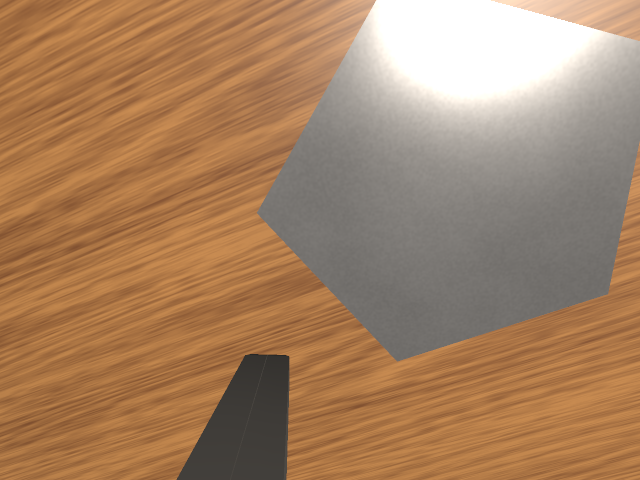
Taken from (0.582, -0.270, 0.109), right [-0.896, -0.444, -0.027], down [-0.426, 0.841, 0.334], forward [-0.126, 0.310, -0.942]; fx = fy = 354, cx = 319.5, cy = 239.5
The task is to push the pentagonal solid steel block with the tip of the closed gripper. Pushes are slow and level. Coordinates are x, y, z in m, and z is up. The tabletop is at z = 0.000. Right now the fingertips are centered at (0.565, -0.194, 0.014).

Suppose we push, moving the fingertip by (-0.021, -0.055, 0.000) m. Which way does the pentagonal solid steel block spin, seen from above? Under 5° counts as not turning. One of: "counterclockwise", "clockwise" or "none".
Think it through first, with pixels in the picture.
The push goes from (268, 361) to (412, 248).
In the picture, it goes mostly right.
The center of mass is at (431, 180). Projected to the push's height, it's at (425, 176).
The push's line passes below the center of mass.
Pushing right, below the center of mass, turns it counterclockwise.
Answer: counterclockwise

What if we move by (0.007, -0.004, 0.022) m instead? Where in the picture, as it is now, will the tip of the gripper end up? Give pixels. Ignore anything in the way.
(235, 392)
